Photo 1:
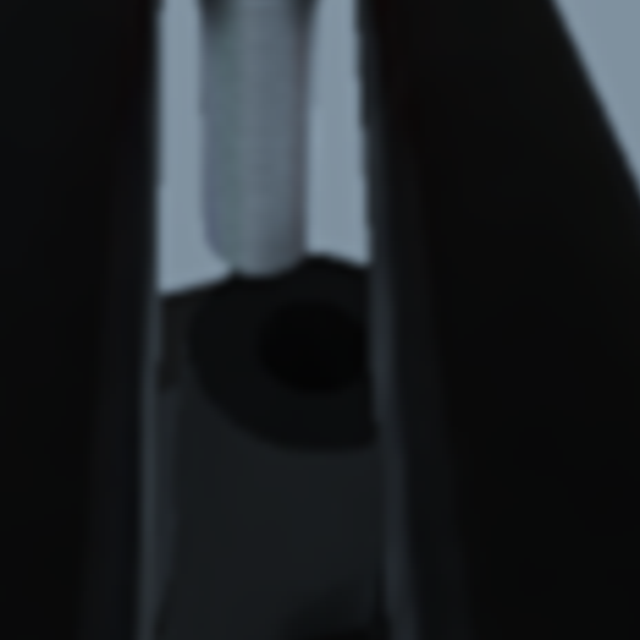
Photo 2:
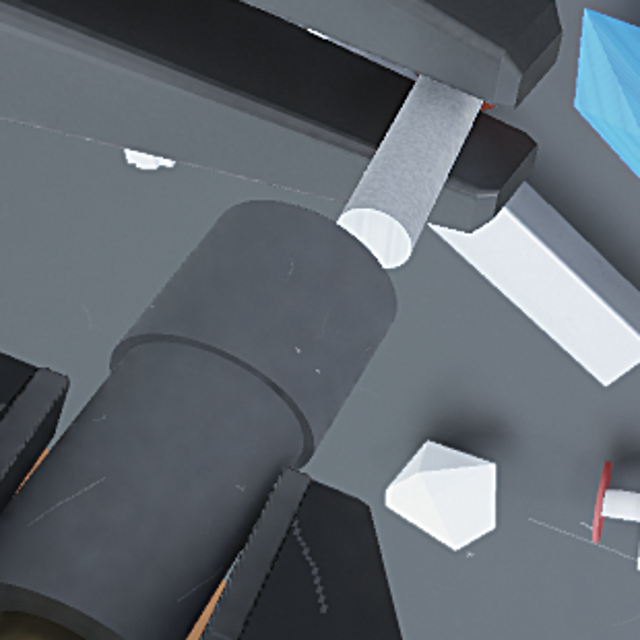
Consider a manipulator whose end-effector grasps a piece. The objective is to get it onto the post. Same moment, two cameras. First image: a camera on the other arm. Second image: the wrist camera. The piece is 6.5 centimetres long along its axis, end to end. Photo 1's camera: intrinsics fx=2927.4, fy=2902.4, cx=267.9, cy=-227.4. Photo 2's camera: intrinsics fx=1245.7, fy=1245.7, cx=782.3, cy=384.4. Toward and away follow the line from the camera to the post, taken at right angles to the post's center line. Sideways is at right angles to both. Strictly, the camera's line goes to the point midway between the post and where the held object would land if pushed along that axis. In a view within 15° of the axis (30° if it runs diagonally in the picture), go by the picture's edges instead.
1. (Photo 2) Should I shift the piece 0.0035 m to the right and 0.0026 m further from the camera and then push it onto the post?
No. Tilt the piece's back end 4° to the right and 7° nearer to the camera, pivoting on its leading end. Then make that move, and guide it straight on.
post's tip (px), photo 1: (259, 225)
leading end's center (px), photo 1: (313, 346)
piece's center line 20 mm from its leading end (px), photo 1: (282, 524)
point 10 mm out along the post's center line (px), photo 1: (259, 311)
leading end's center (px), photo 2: (307, 272)
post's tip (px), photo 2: (373, 238)
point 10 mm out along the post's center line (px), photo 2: (336, 309)
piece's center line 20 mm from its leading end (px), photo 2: (182, 453)
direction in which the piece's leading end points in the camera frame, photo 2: [0.21, -0.73, 0.65]
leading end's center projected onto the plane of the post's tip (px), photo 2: (347, 202)
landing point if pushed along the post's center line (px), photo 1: (315, 261)
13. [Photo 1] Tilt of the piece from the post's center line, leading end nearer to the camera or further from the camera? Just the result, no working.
further
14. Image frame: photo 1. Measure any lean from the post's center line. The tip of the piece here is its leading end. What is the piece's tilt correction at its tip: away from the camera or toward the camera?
The tip needs 6° toward the camera.
